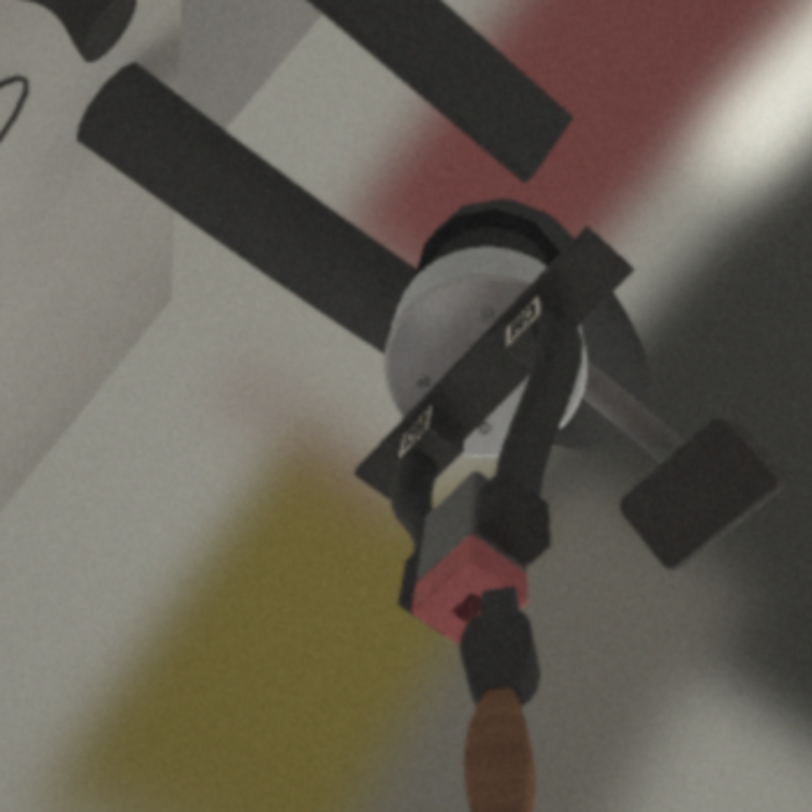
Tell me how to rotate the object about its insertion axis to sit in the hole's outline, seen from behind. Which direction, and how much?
Counterclockwise, 38 degrees
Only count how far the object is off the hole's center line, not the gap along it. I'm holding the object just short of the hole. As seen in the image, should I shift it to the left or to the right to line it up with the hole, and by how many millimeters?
To the left, 6.5 mm
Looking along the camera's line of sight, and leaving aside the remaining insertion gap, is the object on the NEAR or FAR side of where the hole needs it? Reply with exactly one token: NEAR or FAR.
NEAR
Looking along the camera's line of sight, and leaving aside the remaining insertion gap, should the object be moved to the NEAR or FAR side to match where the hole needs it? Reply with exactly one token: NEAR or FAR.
FAR
